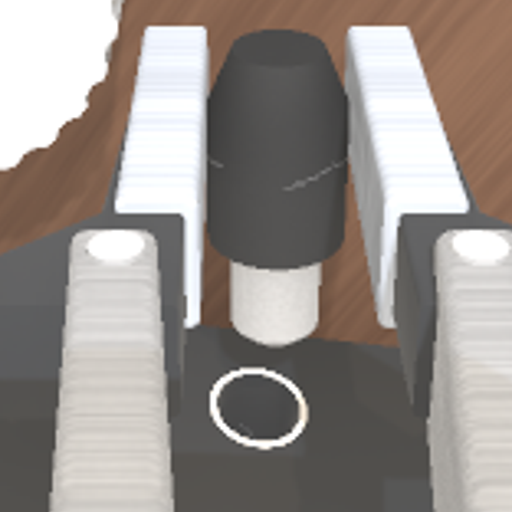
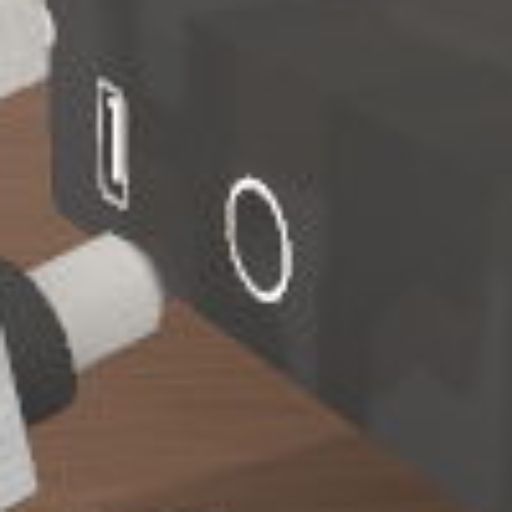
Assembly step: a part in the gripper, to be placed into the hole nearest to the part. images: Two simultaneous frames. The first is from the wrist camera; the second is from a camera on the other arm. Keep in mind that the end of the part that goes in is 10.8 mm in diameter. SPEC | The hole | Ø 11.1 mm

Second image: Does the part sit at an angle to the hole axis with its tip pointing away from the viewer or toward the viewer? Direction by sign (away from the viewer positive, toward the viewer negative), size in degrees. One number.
3.2

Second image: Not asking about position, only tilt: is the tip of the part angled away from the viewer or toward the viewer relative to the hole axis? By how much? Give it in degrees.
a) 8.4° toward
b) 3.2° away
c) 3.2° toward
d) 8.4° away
b

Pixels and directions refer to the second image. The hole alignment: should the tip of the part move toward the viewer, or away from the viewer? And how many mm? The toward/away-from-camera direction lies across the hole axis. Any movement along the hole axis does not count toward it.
toward, 0.4 mm
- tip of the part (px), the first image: x=274, y=327
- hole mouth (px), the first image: x=258, y=406
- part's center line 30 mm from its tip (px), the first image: x=278, y=112
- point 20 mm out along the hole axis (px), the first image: x=283, y=297
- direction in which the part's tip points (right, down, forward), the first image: [0.00, 0.92, 0.40]
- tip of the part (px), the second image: x=139, y=277
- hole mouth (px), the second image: x=258, y=239
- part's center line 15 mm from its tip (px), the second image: x=17, y=339
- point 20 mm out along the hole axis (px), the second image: x=82, y=279
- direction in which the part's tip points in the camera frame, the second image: [0.79, -0.42, 0.45]
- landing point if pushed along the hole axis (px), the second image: x=258, y=250
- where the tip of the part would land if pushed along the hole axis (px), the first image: x=257, y=400

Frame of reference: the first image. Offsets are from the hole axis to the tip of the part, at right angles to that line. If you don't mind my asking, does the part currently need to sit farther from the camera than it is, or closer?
closer

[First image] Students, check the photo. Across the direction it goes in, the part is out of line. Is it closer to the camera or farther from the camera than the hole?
Farther
